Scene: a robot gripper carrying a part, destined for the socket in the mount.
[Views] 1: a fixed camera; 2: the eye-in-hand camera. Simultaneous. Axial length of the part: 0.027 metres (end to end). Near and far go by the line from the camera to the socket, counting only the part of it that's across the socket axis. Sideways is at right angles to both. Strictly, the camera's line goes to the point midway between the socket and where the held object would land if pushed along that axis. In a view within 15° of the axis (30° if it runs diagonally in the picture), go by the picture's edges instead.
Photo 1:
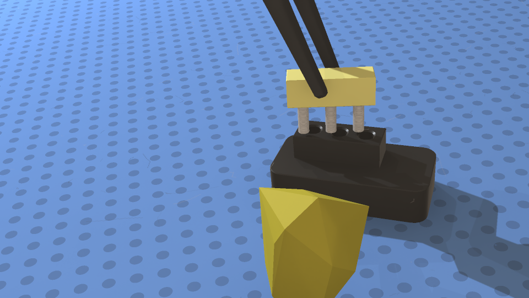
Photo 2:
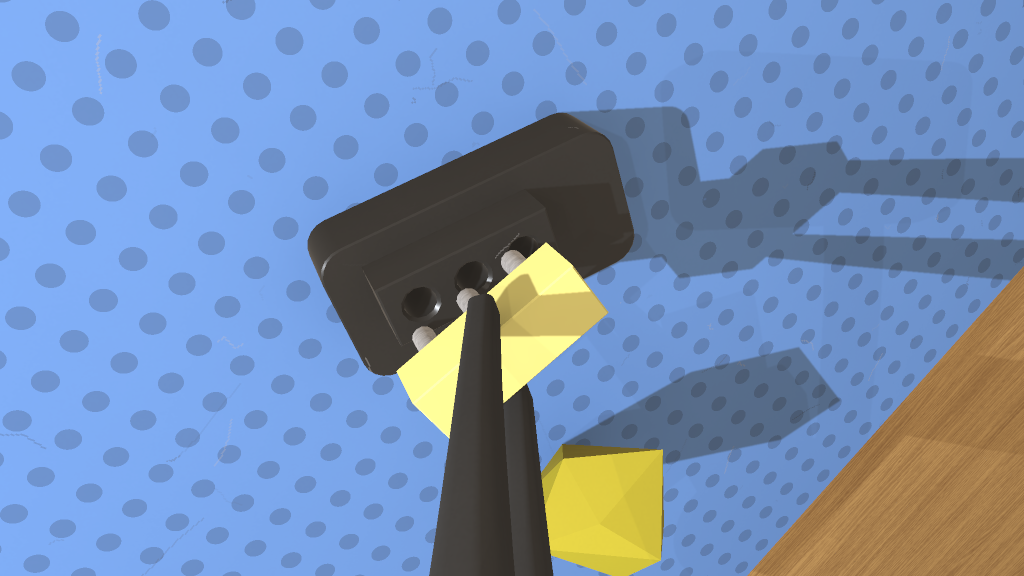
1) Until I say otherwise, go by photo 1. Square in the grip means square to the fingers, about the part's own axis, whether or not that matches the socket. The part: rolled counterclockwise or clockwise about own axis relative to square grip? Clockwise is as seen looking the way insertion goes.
Counterclockwise
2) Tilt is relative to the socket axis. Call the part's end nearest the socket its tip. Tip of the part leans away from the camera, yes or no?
No
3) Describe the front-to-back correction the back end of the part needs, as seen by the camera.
Leaning toward the camera
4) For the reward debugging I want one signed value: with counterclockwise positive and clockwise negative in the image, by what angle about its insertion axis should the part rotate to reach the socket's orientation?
-16°
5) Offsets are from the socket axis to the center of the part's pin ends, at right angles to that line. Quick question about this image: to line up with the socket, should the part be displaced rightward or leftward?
It should be displaced rightward.
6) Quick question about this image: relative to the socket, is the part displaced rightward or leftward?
It's displaced leftward.
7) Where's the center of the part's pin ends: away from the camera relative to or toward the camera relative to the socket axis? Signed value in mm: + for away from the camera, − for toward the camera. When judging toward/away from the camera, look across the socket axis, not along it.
-1.8
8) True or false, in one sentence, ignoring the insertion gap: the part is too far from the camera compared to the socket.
False, it is not too far from the camera.
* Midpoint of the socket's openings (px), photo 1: (339, 131)
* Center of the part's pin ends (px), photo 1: (331, 130)
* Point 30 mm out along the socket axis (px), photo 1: (337, 70)
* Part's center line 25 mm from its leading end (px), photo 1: (330, 77)
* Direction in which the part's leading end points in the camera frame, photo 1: [0.06, 0.88, 0.47]
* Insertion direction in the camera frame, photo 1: [0.08, 0.84, 0.53]
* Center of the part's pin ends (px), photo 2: (467, 298)
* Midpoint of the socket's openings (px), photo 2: (473, 278)
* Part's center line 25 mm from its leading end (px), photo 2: (509, 352)
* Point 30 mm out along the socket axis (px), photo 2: (530, 349)
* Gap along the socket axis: 1.8 mm
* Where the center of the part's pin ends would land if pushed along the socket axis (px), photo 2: (464, 294)
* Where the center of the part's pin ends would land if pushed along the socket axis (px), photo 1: (331, 134)
